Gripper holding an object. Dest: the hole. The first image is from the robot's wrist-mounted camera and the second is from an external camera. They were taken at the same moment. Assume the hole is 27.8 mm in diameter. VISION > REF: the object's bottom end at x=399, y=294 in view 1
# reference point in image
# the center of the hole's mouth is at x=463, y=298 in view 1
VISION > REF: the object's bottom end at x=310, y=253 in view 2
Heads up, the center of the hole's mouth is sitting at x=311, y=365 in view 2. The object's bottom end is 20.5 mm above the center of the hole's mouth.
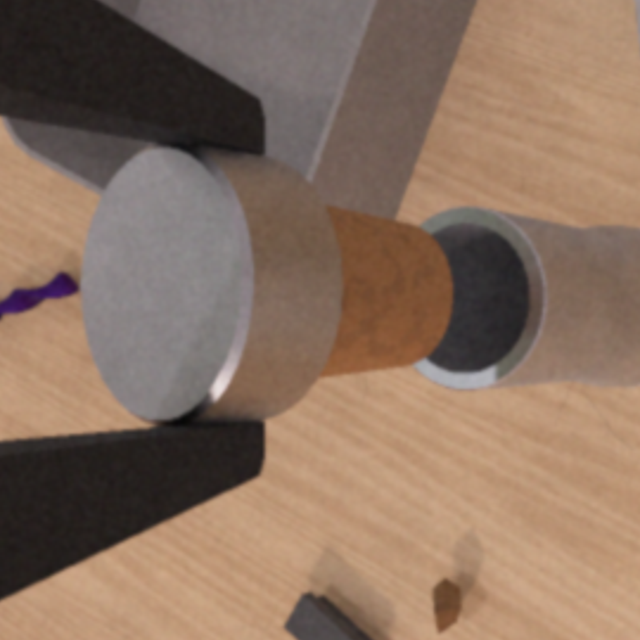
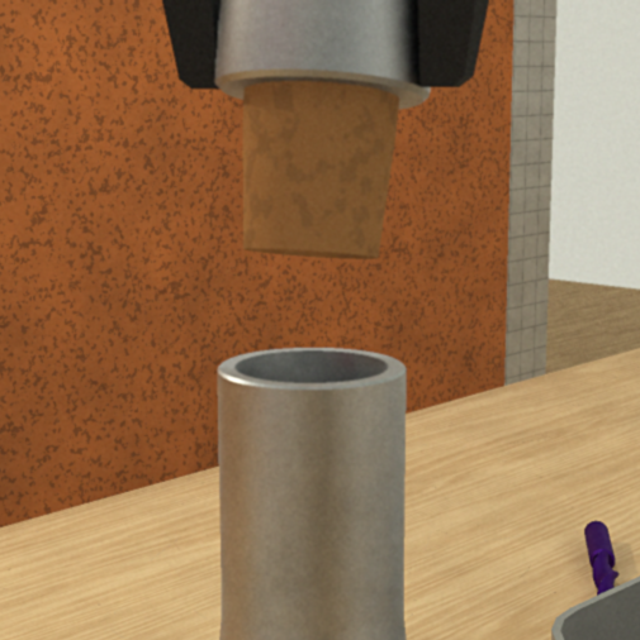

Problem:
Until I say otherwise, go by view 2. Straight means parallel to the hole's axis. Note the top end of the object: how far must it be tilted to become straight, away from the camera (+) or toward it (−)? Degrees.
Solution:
-10°
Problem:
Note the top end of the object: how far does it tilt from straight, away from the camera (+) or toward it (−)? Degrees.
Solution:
10°
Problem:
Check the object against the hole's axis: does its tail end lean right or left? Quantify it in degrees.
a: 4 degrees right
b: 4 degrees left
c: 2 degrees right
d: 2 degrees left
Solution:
a
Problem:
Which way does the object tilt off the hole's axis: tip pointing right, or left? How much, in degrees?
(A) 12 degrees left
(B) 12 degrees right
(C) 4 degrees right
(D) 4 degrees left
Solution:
D
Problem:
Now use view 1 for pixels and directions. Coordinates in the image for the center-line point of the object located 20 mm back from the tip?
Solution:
x=303, y=290
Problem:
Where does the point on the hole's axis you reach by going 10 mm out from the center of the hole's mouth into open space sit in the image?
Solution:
x=433, y=296
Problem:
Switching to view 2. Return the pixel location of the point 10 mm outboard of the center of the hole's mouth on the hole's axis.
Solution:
x=311, y=311
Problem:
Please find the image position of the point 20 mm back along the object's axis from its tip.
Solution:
x=318, y=141
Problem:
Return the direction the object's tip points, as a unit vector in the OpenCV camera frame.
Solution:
[-0.07, 1.00, 0.02]
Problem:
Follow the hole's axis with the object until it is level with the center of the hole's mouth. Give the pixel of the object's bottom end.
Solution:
x=311, y=366
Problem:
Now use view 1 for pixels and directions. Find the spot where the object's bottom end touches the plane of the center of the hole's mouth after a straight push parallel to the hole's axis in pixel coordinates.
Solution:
x=463, y=298
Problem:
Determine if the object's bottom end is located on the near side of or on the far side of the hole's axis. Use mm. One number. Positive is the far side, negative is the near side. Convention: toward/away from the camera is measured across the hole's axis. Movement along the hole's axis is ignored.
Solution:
-0.1
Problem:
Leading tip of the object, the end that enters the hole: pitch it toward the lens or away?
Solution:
Away
